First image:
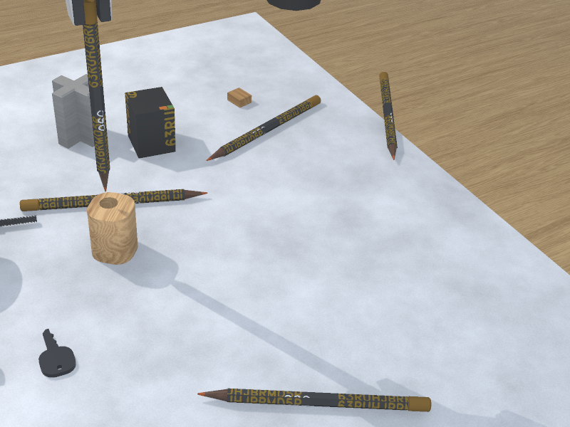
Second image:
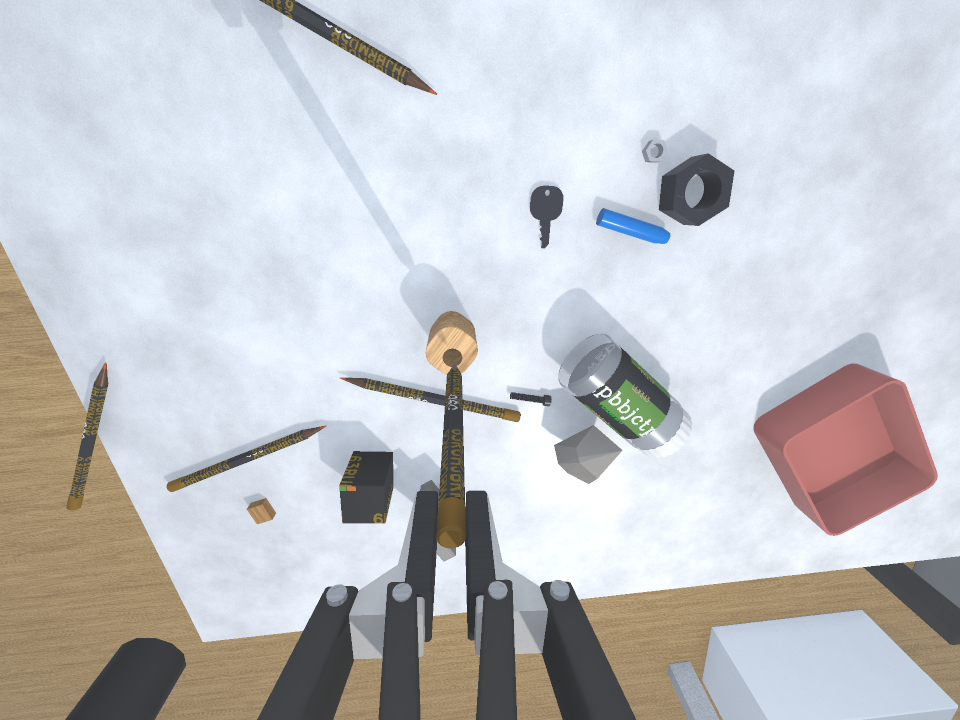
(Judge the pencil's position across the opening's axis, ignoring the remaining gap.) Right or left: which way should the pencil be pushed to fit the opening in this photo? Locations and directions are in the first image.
It should be pushed to the right.
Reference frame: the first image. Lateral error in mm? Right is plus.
-1.4 mm
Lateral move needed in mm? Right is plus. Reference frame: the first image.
1.4 mm
